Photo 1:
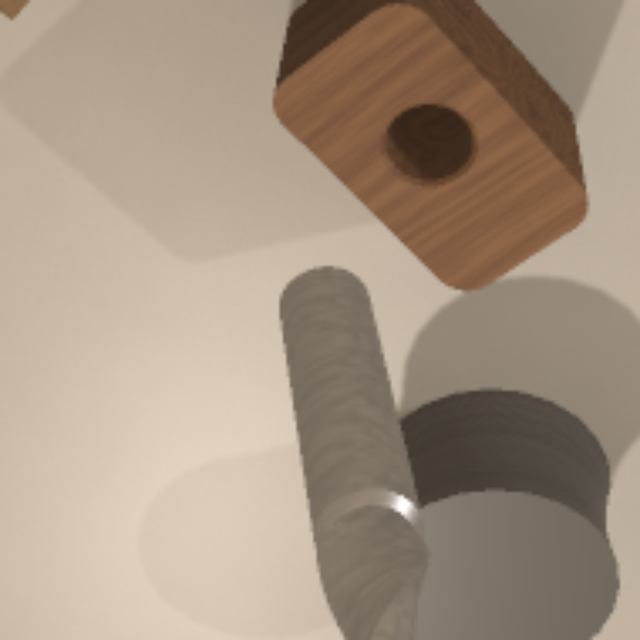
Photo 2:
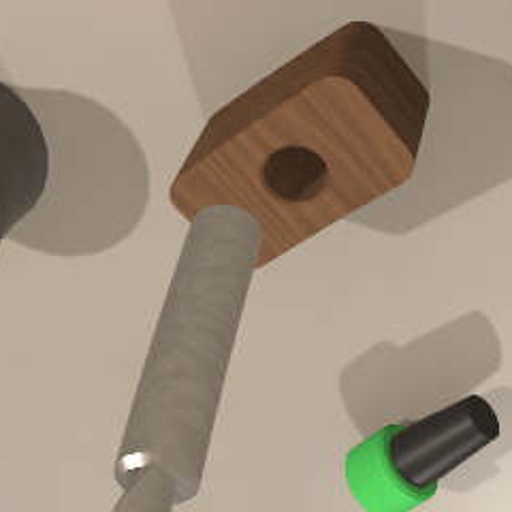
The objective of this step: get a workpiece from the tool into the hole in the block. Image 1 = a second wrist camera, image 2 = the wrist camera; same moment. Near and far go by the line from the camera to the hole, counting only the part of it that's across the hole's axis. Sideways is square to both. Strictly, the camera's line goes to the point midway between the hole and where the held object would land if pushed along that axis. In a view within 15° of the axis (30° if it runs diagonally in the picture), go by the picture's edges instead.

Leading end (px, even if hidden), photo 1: (323, 301)
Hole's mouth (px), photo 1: (429, 144)
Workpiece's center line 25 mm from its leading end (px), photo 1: (345, 415)
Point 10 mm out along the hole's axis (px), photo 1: (429, 177)
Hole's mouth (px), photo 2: (295, 176)
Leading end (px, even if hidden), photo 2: (228, 227)
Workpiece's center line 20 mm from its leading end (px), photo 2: (198, 323)
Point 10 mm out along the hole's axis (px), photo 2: (284, 203)
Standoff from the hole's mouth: 37.7 mm
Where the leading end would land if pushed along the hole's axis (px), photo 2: (280, 115)
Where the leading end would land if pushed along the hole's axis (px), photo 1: (337, 162)
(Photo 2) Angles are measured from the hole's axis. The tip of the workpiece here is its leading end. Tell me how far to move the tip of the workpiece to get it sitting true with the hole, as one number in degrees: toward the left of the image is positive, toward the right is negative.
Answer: -4°
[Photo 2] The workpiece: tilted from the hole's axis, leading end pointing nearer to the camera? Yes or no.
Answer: Yes
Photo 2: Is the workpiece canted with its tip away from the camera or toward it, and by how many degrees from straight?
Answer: Tip toward the camera, 7°
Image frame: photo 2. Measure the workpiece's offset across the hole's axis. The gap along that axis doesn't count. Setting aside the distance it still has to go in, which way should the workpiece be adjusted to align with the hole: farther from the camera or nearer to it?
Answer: Farther
